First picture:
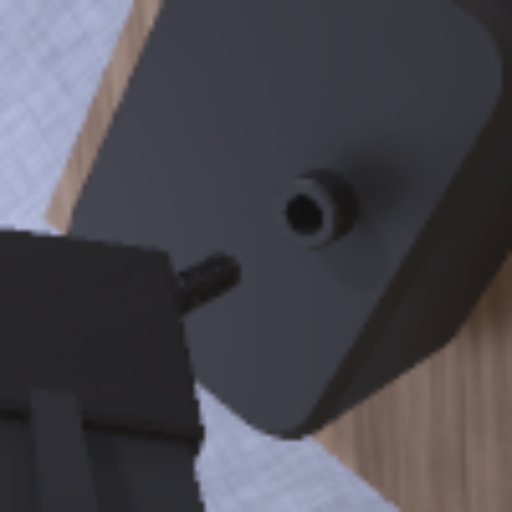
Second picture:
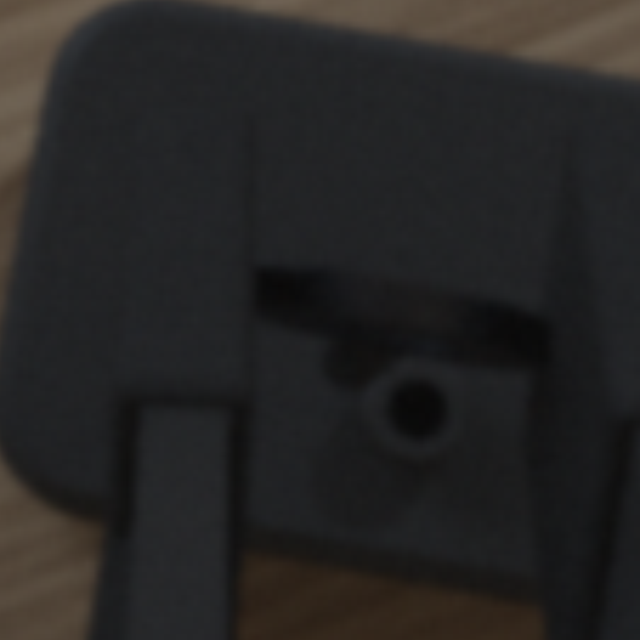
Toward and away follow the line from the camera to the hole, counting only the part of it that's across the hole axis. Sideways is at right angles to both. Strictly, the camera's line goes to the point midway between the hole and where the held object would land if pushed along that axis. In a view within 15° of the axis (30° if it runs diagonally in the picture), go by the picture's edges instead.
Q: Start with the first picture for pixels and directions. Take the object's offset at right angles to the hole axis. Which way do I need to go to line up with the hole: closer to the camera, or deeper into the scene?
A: Closer to the camera.
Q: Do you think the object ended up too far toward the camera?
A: No
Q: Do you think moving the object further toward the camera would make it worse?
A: No
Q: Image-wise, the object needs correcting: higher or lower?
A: Higher
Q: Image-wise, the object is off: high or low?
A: Low
